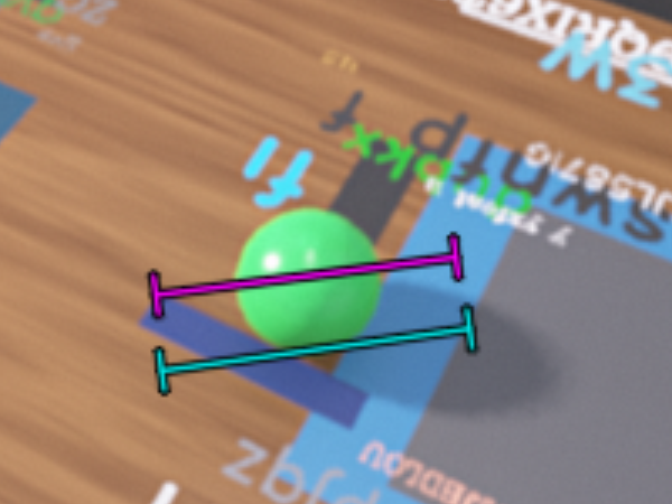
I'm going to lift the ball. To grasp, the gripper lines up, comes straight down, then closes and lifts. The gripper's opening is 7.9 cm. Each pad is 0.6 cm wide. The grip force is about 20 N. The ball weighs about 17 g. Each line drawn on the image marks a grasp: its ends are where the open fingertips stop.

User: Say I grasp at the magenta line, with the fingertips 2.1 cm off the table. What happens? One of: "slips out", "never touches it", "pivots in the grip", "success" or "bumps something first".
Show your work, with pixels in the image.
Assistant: Open fingertips: (156, 295) and (455, 257)
Way in: clear.
The fingers overlap it by 1.6 cm from their tips.
Width at the pads: 3.6 cm
Once gripped, the pads press on it about 10° from head-on.
Weight: about 17 g
Center of mass: (308, 282), 0.1 cm horizontally from the middle of where it's gripped
The pads can hold that.
Answer: success
